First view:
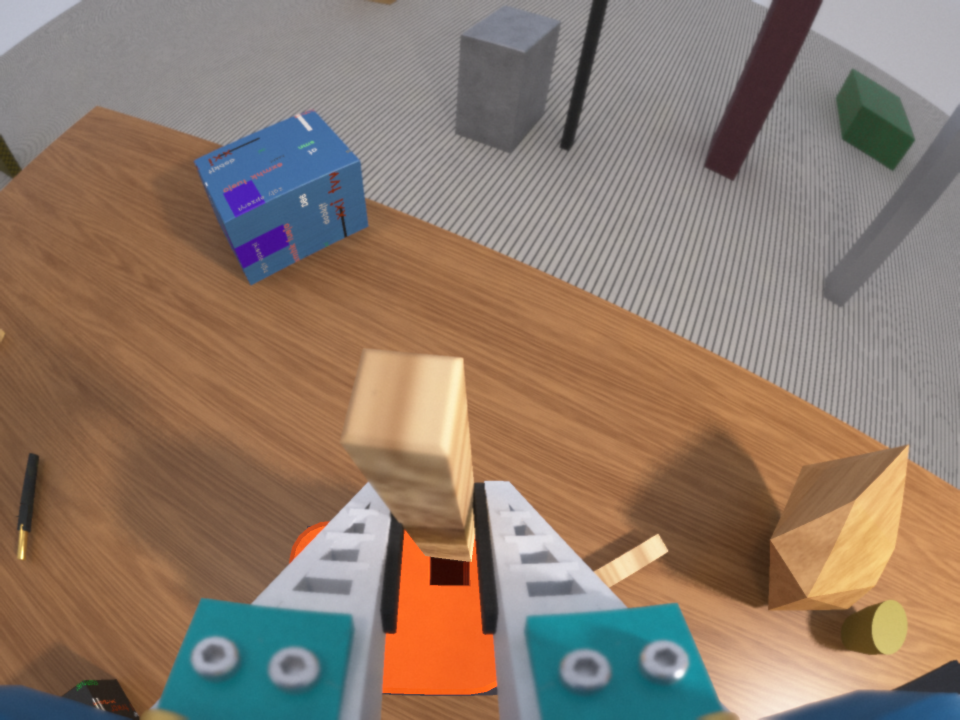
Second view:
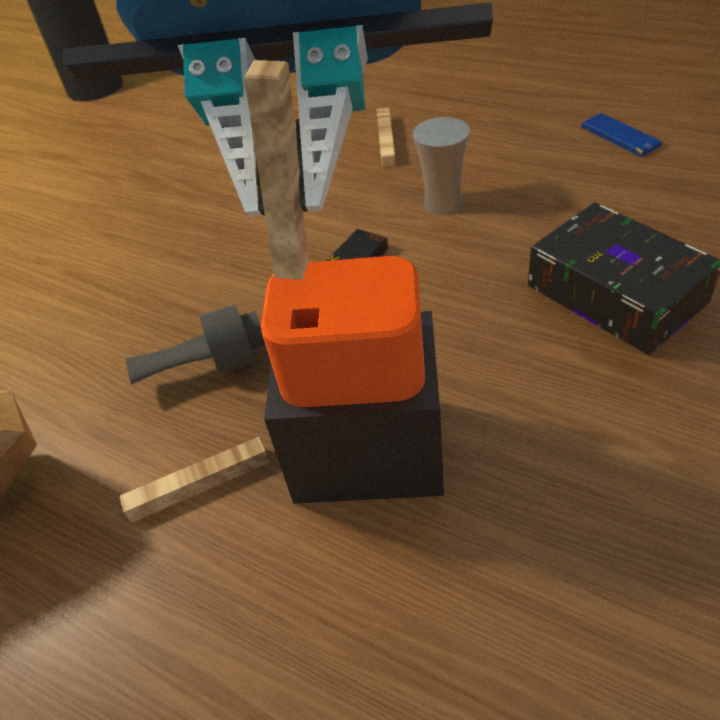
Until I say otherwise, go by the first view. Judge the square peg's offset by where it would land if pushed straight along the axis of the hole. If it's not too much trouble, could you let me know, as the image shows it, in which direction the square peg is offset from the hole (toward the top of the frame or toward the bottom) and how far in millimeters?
Toward the top of the frame, 3.1 mm
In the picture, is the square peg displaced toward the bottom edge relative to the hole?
No
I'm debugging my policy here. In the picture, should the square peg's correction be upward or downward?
Downward
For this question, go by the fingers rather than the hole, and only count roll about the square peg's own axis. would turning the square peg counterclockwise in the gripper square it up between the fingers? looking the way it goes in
yes
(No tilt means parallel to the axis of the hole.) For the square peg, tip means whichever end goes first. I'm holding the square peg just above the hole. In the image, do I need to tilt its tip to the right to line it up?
No
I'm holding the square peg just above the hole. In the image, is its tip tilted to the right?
Yes
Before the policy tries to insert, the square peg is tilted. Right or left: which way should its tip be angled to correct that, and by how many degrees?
Left, 5 degrees
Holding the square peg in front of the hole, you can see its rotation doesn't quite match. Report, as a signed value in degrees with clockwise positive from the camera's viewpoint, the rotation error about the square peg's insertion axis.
+8 degrees
